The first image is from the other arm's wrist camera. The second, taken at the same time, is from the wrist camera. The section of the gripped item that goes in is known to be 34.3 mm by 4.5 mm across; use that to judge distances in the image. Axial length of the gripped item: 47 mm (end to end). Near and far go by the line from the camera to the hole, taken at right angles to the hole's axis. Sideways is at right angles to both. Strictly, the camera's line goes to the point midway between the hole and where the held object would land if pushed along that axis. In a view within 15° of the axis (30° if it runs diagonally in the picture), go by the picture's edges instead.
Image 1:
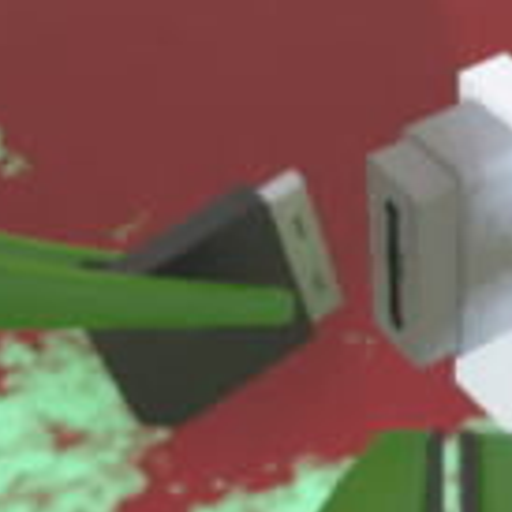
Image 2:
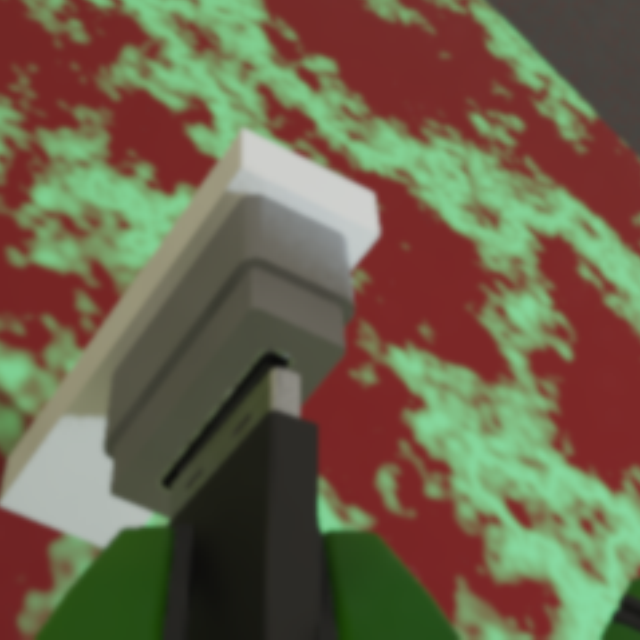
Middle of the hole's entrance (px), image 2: [223, 424]
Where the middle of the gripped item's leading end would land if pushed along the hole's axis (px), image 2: [234, 365]
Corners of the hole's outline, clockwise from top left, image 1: [385, 195], [399, 208], [403, 334], [389, 320]
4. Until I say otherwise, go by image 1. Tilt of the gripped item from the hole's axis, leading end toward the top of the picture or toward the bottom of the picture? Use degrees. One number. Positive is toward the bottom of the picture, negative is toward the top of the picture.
-8
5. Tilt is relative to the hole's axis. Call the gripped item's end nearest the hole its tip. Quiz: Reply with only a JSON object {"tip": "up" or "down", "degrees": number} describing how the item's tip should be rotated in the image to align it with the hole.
{"tip": "down", "degrees": 8}
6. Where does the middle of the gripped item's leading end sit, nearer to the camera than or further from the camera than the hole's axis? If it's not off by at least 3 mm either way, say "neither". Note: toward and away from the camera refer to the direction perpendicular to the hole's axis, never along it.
Nearer
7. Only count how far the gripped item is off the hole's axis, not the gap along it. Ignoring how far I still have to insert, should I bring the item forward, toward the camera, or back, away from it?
I should bring it back.
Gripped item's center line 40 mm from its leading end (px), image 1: [139, 354]
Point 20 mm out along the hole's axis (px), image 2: [220, 530]
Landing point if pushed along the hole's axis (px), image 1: [379, 210]
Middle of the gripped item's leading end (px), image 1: [318, 238]
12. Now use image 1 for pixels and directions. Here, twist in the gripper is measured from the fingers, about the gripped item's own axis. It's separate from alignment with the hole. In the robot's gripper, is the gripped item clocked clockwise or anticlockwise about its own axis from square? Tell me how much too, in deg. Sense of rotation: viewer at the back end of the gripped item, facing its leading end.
Clockwise, 26 degrees
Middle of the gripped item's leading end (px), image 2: [233, 433]
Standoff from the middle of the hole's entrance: 13.7 mm
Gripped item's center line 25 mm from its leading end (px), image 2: [223, 605]
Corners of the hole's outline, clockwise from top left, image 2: [266, 347], [293, 359], [182, 495], [156, 484]
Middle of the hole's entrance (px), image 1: [394, 268]
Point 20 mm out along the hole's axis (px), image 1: [307, 310]
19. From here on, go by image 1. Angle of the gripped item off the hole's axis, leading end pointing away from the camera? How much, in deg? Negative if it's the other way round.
-5
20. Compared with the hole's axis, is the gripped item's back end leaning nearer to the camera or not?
No
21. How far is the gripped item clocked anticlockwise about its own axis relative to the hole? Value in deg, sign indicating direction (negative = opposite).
4
